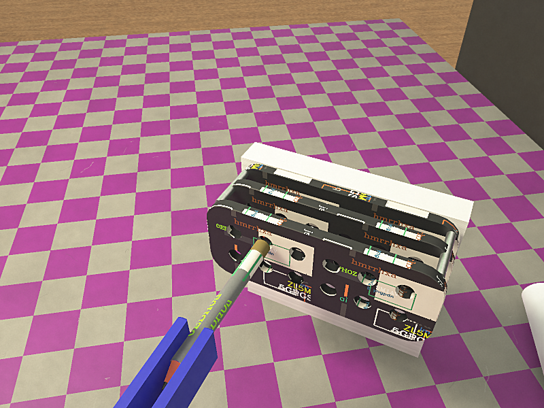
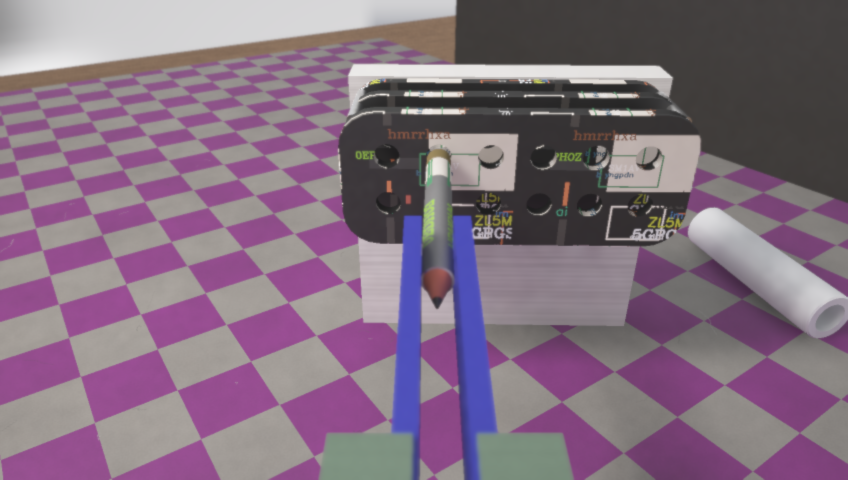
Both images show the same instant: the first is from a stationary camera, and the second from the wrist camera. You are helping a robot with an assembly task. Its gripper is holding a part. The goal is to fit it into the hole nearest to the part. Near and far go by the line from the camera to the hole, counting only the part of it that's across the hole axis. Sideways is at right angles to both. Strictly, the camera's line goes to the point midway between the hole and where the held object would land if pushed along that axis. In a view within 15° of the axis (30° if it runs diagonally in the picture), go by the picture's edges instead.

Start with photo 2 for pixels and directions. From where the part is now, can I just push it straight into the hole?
Yes. It's lined up and straight, so slide it straight in.
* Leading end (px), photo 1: (263, 244)
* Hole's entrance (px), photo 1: (264, 242)
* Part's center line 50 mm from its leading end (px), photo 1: (218, 309)
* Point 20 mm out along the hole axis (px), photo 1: (248, 266)
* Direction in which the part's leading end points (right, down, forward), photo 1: [0.44, -0.58, 0.68]
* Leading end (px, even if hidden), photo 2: (438, 158)
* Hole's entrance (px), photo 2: (438, 156)
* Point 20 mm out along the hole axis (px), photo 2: (438, 178)
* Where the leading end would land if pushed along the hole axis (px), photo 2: (438, 157)
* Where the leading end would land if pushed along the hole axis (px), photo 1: (264, 243)
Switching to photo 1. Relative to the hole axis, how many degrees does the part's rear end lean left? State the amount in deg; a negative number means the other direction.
0.0
